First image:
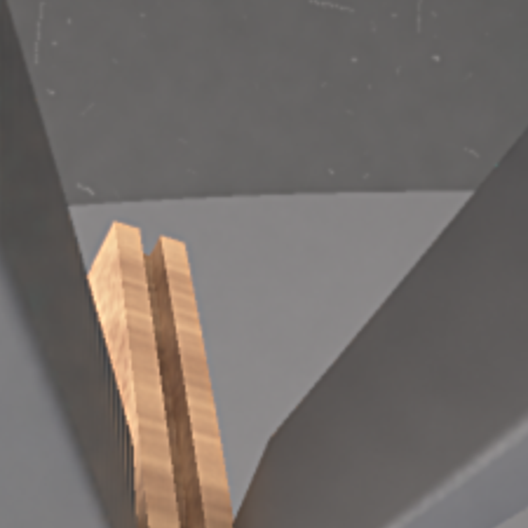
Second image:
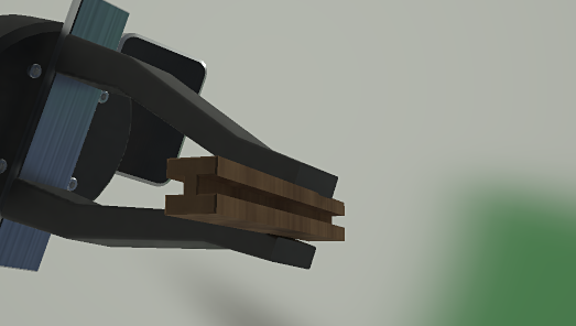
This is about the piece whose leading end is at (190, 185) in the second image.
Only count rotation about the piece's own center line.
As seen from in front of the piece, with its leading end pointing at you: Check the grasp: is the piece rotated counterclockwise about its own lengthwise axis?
Yes
